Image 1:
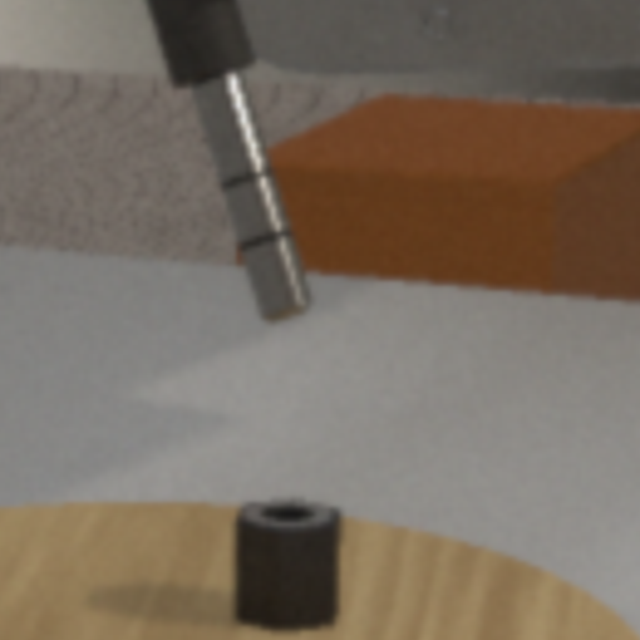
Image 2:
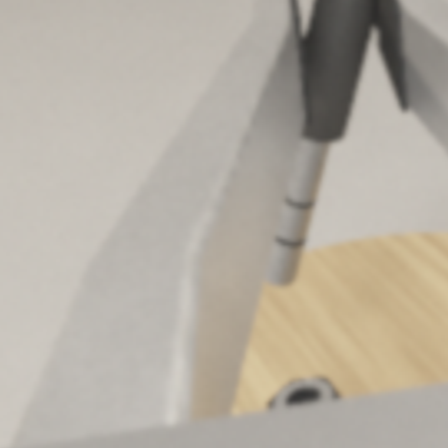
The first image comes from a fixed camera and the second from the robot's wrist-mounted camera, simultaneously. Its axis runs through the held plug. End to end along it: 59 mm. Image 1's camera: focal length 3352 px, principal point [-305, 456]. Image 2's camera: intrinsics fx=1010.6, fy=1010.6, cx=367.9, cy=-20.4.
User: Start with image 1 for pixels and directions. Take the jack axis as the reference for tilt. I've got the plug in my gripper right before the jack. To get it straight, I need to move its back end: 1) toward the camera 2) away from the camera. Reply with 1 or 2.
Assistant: 1

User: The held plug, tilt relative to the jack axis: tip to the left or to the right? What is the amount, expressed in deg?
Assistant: 17° right

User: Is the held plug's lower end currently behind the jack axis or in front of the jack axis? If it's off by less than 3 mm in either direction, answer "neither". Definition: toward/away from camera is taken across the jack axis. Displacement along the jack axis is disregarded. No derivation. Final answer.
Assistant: neither
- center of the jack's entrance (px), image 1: [287, 513]
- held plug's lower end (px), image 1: [289, 318]
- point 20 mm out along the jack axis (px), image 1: [289, 351]
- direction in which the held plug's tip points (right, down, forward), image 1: [0.28, 0.96, -0.06]
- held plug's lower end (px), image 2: [277, 279]
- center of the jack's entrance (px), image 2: [303, 398]
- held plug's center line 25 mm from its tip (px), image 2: [308, 153]
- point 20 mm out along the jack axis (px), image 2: [281, 299]
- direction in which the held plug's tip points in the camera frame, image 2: [-0.23, 0.92, 0.32]
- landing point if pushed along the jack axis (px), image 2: [303, 398]
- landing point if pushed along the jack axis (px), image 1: [287, 513]
